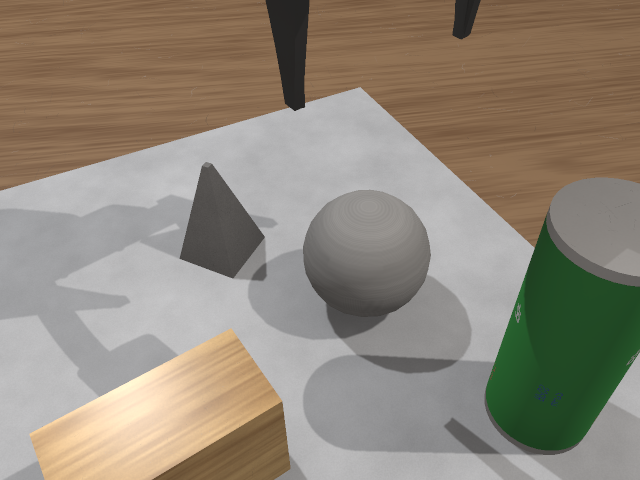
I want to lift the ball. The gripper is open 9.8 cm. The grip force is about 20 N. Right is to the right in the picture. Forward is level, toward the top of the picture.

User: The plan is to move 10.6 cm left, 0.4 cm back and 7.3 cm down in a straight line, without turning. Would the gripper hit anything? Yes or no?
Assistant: No
